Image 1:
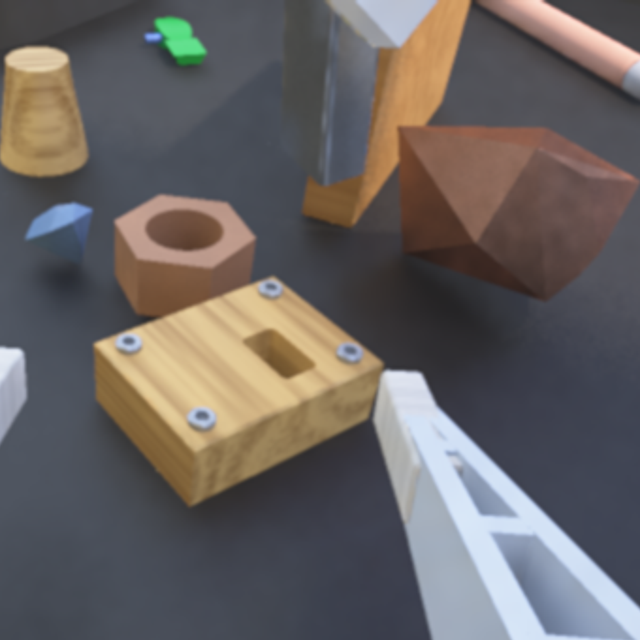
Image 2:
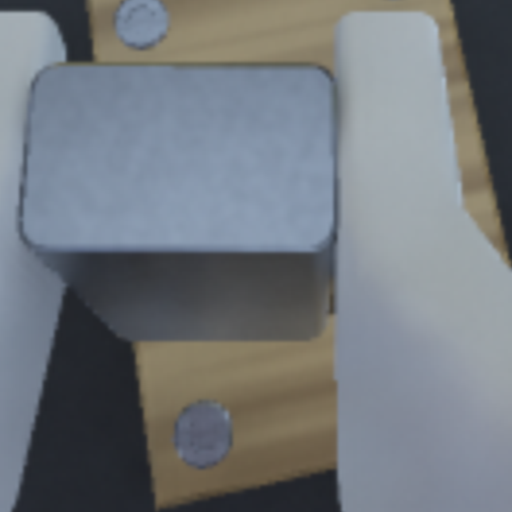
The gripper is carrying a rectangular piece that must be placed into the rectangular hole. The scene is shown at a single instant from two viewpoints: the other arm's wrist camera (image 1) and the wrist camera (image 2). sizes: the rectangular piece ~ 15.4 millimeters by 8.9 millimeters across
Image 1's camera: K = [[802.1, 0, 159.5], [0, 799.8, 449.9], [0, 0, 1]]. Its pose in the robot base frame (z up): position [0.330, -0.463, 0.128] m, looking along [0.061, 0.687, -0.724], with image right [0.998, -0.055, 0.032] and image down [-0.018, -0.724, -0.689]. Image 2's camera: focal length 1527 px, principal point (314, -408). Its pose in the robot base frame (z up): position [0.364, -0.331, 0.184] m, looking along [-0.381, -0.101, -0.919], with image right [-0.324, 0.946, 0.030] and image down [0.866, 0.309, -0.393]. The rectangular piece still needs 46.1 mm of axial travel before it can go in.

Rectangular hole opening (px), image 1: (278, 352)
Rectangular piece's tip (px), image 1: (321, 159)
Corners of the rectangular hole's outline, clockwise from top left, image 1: (239, 340), (272, 326), (319, 365), (285, 380)
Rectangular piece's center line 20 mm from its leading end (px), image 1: (330, 40)
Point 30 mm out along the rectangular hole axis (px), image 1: (300, 230)
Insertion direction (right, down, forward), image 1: [-0.03, 0.69, 0.72]
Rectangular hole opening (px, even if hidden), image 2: (271, 275)
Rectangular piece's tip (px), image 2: (221, 273)
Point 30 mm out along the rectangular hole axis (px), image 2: (272, 282)
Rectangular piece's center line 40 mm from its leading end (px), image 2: (183, 163)
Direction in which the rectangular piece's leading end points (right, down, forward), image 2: [-0.01, 0.52, 0.86]
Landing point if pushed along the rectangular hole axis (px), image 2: (233, 265)
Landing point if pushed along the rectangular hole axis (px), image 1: (283, 364)

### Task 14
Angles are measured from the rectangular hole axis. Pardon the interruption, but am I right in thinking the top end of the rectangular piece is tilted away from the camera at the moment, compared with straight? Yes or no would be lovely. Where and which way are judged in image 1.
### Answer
No

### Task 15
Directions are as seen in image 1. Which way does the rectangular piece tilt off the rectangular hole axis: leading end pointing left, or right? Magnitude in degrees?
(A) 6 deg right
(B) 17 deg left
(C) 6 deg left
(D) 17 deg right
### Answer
A

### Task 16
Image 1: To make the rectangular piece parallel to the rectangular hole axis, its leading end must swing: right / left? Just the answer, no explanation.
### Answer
Left

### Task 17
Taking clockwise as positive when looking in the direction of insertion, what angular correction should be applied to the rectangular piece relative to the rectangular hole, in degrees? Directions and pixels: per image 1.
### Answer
-11°

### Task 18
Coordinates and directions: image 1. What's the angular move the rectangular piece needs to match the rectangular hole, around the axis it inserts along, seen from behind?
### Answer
11 degrees counterclockwise

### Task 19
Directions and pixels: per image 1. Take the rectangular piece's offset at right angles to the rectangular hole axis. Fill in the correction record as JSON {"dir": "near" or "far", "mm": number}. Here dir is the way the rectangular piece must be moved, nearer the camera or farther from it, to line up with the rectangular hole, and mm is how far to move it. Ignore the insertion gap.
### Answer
{"dir": "far", "mm": 4}

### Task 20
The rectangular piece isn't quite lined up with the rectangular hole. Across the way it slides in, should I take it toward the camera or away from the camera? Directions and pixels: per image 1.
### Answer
away
